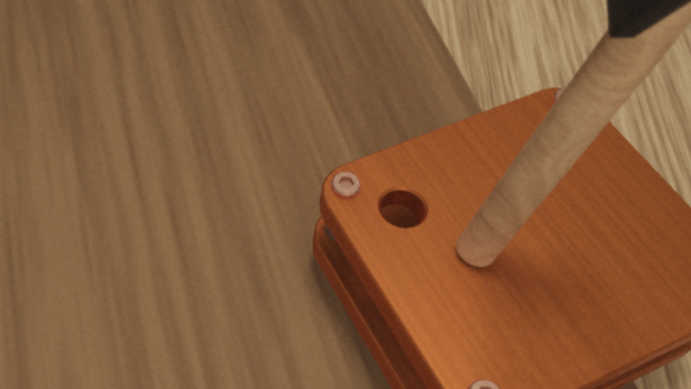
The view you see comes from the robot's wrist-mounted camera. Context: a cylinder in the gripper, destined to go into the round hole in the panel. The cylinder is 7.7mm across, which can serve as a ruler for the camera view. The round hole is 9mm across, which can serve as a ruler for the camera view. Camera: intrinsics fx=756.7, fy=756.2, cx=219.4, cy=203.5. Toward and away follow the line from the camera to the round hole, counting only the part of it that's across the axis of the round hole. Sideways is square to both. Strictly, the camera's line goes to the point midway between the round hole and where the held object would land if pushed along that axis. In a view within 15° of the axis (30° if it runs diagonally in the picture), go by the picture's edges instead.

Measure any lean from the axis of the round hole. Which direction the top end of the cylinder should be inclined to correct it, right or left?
It should be inclined to the left.

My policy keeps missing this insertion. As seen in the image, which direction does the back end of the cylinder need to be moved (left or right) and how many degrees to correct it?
Left, 6 degrees

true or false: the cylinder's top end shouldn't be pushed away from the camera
true

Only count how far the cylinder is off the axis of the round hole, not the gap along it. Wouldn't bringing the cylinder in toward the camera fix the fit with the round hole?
No

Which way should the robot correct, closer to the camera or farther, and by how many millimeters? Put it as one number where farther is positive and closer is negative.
+3.2 mm

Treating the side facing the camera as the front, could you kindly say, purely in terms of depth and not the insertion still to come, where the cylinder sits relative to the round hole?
In front of it

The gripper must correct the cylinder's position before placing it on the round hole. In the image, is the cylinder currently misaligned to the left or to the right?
To the right

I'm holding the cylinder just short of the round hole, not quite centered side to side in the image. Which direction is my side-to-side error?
Rightward.

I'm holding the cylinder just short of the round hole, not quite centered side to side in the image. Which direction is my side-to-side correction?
Leftward.
